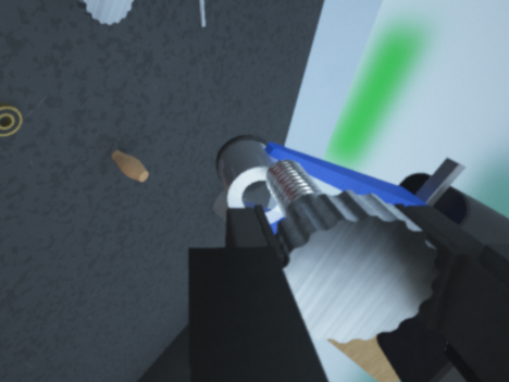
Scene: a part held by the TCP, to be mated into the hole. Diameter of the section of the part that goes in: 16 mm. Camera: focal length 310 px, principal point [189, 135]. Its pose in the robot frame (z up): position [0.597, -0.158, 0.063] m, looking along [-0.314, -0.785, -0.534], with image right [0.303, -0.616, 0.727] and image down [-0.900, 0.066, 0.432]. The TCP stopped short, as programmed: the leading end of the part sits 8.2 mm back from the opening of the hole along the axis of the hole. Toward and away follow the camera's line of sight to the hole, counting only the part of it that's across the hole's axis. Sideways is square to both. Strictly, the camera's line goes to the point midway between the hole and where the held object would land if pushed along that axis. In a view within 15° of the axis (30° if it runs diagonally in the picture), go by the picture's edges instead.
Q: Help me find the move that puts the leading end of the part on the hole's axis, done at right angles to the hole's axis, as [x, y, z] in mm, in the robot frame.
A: [-16.0, 1.2, -1.3]
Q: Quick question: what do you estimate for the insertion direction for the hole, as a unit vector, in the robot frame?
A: [0.00, -0.75, -0.66]
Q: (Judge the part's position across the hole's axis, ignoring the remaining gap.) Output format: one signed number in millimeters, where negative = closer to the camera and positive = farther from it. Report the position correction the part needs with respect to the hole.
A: 9.5
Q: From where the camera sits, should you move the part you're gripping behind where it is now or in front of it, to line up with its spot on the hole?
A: Behind
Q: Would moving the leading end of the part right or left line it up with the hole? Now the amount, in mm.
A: Left, 13.0 mm
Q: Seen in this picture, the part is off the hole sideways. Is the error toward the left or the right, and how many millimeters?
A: Toward the right, 13.0 mm
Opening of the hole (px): [260, 197]
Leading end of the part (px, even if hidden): [284, 176]
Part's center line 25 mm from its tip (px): [307, 210]
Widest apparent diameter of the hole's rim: 39 px
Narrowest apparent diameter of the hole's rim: 33 px
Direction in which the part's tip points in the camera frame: [-0.02, -0.33, 0.94]
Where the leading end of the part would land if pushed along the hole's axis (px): [278, 167]
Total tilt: 0°
